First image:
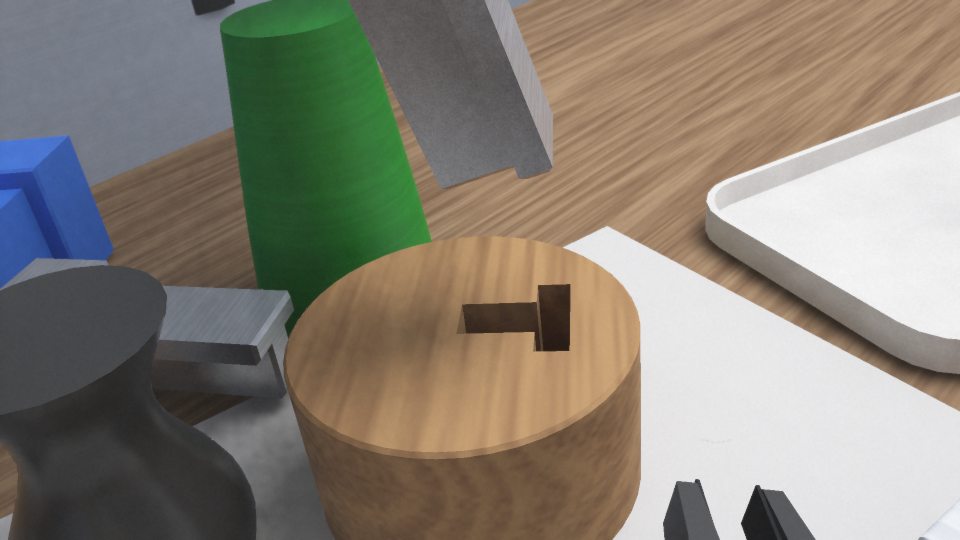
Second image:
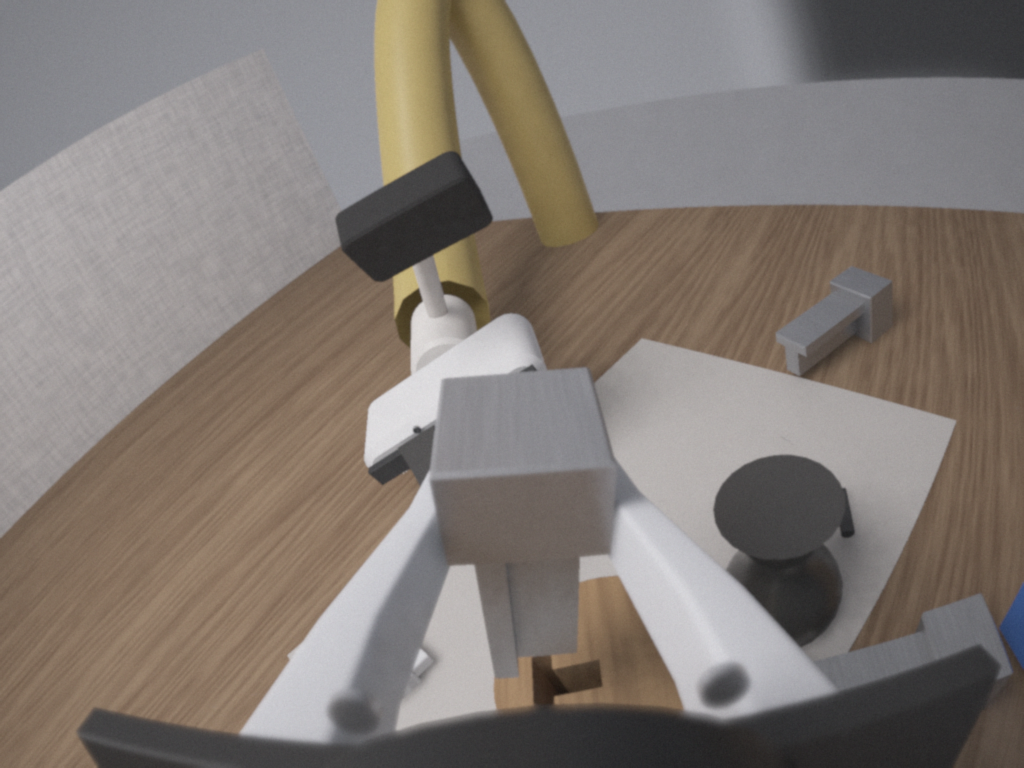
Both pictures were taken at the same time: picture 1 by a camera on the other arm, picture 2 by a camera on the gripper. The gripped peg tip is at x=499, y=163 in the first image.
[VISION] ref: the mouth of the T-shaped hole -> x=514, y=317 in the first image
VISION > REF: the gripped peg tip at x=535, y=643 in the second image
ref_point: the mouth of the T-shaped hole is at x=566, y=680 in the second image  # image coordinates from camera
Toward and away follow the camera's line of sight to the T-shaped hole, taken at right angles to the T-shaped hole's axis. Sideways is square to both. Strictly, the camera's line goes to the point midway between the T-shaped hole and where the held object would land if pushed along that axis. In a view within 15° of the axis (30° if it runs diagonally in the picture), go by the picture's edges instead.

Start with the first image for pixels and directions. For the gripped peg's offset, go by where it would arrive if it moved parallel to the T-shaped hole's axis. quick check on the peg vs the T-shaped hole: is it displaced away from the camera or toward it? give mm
away from the camera, 4.3 mm
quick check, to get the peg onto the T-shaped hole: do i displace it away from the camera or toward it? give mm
toward the camera, 4.3 mm
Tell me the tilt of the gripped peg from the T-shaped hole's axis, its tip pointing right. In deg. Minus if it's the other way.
+17
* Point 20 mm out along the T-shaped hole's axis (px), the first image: x=506, y=245
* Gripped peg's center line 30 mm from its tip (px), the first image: x=443, y=36
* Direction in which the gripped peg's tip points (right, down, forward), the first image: [0.38, 0.78, 0.50]
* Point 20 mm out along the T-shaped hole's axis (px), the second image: x=550, y=657
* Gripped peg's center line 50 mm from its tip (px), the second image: x=527, y=540
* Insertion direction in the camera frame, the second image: [0.35, 0.78, 0.53]
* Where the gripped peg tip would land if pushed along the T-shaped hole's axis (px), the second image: x=568, y=690
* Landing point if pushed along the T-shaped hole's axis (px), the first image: x=514, y=306
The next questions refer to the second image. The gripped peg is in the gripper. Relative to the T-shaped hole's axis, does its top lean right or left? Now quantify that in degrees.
Right, 15°
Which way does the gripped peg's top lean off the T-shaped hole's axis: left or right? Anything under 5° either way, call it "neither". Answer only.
Right
